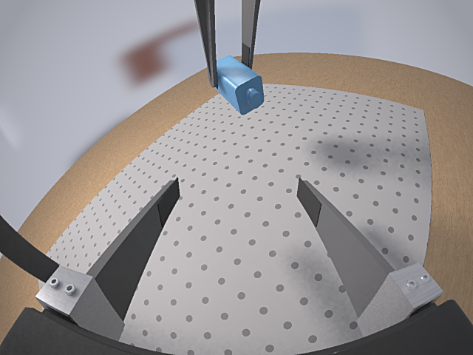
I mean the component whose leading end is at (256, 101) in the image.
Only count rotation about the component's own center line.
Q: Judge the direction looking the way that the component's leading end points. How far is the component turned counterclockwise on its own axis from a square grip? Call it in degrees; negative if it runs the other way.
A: -12.8

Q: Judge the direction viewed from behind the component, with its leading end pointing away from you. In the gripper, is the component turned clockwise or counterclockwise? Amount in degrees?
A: 12.8 deg clockwise

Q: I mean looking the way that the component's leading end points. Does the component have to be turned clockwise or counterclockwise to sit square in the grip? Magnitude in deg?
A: 12.8 deg counterclockwise
